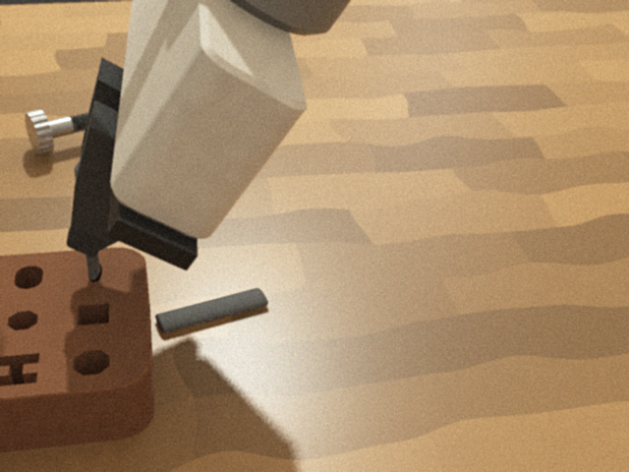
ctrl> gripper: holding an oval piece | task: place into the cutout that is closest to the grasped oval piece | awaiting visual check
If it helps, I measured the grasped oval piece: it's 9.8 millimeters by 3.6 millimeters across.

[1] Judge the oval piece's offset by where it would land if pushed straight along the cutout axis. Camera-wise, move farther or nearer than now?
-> Farther
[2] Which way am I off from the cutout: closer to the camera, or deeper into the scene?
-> Closer to the camera.
